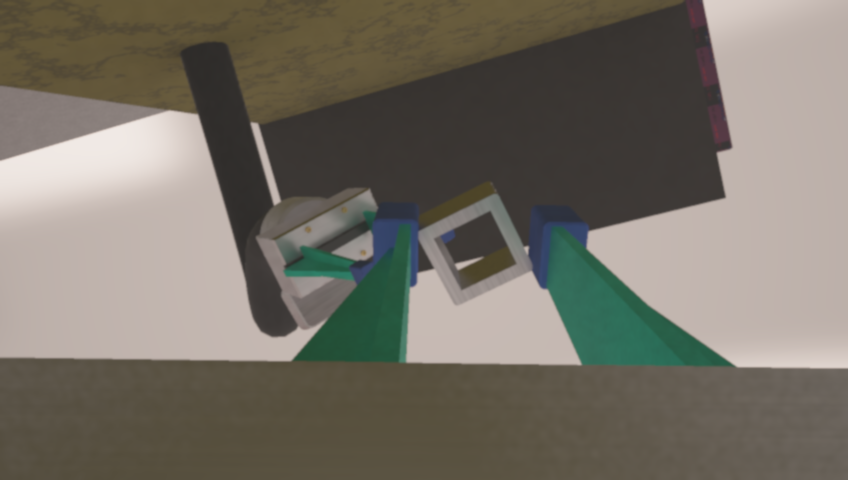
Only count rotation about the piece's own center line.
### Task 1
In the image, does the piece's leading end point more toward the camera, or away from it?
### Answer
Away
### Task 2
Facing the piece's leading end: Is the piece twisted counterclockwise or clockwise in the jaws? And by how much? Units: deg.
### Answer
Clockwise, 28°
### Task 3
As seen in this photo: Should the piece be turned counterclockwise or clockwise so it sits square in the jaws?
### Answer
Clockwise
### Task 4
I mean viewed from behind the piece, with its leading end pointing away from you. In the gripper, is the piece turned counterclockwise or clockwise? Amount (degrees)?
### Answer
Counterclockwise, 28°
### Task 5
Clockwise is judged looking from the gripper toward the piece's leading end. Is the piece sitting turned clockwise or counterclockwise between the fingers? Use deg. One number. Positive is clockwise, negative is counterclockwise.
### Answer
-28
